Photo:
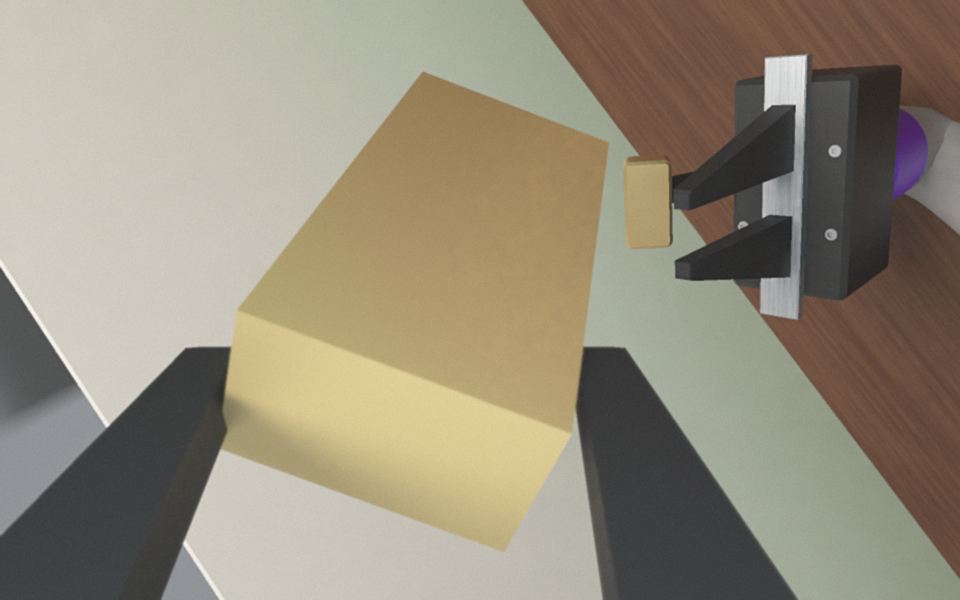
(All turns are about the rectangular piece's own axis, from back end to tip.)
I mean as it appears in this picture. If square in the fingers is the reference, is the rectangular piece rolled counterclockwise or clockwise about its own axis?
clockwise
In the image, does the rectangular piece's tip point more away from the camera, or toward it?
away
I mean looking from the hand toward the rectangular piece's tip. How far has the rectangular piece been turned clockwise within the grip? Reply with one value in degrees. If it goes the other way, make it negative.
17.7
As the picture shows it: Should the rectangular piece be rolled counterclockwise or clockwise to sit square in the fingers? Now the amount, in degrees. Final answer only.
counterclockwise, 17.7°
